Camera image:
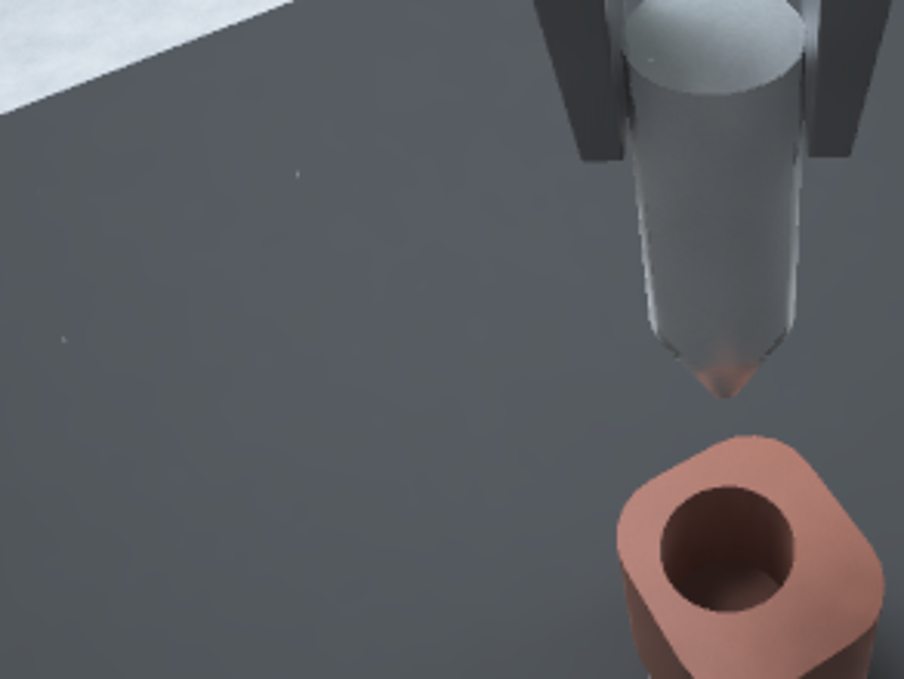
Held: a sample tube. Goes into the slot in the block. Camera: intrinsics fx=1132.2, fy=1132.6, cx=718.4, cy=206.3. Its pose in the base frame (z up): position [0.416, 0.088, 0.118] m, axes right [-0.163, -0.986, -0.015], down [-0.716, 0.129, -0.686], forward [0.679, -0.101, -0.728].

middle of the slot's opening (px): [727, 546]
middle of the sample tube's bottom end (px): [724, 384]
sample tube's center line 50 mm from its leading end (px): [716, 142]
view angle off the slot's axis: 27°
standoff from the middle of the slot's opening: 41.2 mm
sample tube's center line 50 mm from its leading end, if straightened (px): [719, 147]

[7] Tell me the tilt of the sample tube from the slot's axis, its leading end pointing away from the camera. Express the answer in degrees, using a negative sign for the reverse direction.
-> -1

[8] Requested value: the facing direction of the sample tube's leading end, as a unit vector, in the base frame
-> [-0.02, 0.00, -1.00]

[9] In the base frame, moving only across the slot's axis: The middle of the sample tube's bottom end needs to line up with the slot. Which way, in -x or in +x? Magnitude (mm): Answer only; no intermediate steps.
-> -x, 5.8 mm

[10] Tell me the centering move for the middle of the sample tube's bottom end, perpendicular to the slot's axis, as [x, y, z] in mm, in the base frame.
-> [-5.8, 1.0, 0.0]

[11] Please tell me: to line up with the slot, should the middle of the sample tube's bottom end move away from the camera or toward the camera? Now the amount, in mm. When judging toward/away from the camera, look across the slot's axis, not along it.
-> toward, 5.9 mm

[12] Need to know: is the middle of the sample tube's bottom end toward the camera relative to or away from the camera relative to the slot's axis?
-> away

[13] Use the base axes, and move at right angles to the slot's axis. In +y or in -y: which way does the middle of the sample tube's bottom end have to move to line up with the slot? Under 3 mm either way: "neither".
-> neither
